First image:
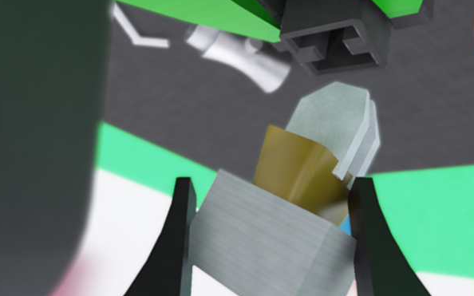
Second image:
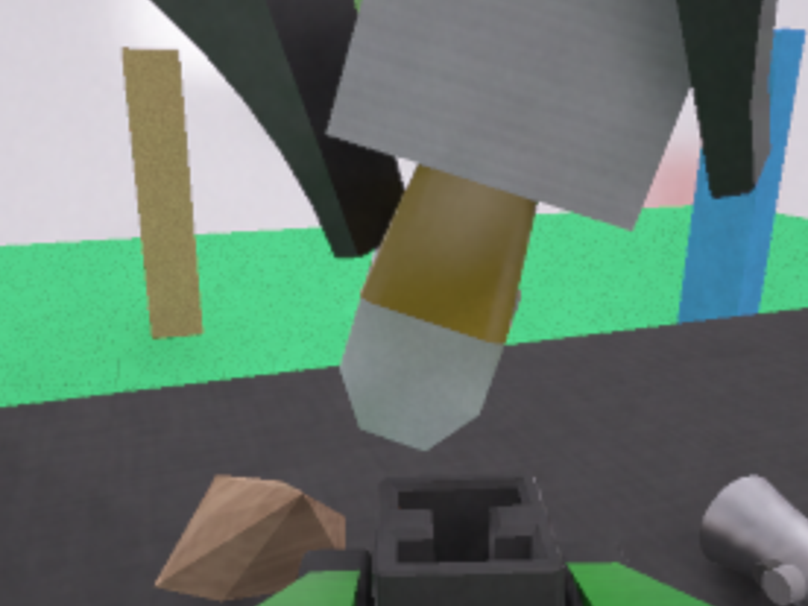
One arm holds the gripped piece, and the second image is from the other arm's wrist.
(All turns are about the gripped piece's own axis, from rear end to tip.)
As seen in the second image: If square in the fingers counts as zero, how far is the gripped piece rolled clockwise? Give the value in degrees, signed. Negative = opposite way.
-28.4

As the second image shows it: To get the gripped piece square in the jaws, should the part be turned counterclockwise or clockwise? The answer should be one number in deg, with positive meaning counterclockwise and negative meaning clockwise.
-28.4

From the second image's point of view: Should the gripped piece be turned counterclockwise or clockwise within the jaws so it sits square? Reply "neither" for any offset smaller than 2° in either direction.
clockwise

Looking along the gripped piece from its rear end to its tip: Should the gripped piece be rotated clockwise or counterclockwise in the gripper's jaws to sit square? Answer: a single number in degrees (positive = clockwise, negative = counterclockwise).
28.4
